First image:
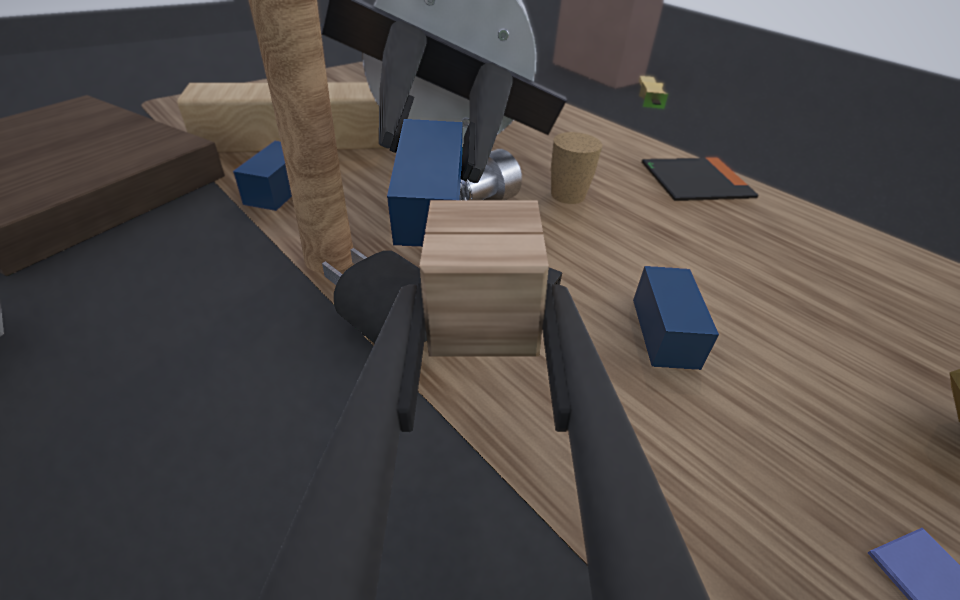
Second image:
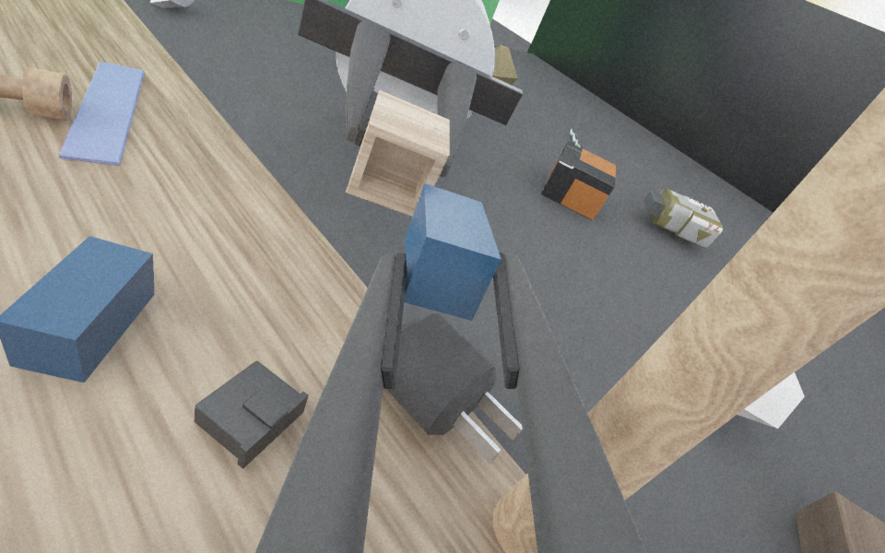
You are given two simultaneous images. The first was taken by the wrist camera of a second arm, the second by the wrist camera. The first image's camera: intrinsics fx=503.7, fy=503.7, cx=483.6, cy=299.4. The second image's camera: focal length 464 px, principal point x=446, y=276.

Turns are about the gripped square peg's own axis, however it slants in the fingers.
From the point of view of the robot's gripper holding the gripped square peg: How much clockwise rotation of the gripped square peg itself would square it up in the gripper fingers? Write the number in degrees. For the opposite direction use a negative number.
-20
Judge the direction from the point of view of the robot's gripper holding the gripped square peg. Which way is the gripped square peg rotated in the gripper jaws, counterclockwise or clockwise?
clockwise
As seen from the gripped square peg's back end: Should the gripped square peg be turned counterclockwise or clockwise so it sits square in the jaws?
counterclockwise
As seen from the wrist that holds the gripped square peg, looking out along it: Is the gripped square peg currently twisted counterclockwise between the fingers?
no
